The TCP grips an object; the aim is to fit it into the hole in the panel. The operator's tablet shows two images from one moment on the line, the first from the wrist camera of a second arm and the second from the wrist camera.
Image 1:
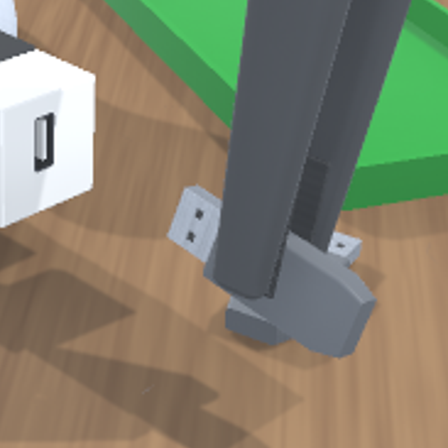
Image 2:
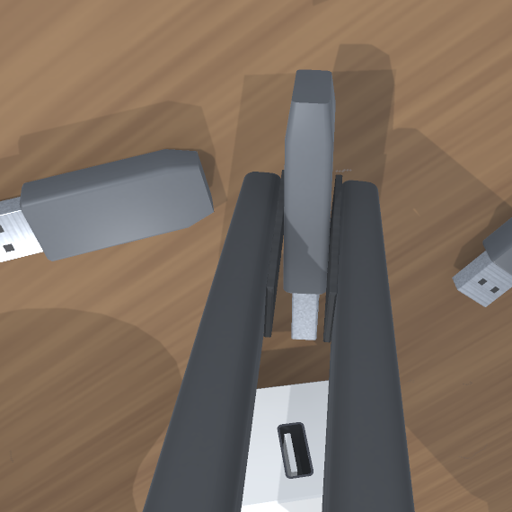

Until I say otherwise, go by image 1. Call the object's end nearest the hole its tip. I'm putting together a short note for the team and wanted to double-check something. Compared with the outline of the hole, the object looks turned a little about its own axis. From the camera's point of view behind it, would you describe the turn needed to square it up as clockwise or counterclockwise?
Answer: Counterclockwise

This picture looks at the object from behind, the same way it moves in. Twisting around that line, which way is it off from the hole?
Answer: Clockwise.

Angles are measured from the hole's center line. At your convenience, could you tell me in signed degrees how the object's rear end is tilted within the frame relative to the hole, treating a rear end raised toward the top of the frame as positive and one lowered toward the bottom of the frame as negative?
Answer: -7°

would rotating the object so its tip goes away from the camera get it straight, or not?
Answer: yes

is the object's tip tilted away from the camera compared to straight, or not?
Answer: no

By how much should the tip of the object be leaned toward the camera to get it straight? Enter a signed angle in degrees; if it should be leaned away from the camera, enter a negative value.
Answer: -5°
